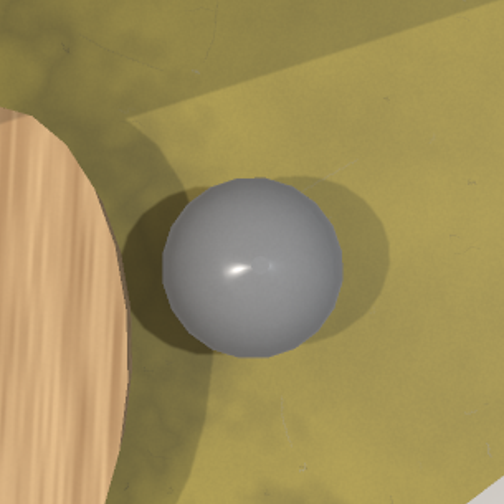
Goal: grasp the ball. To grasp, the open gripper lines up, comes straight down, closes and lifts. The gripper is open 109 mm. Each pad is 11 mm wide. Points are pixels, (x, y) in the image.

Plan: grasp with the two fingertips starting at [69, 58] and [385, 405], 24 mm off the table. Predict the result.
It's held firmly, and lifts cleanly.
